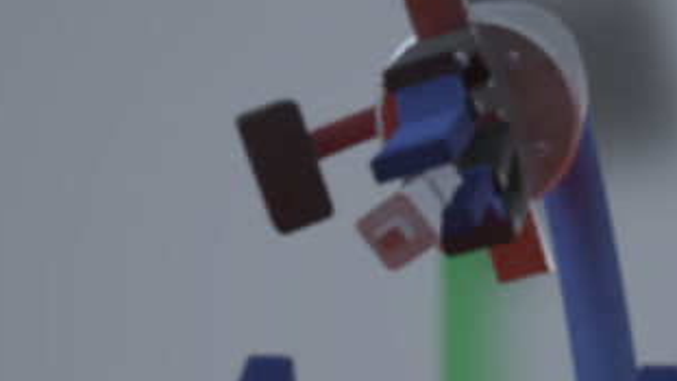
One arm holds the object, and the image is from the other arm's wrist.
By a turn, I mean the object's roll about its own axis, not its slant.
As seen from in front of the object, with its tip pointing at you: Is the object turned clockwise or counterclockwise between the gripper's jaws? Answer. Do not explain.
counterclockwise
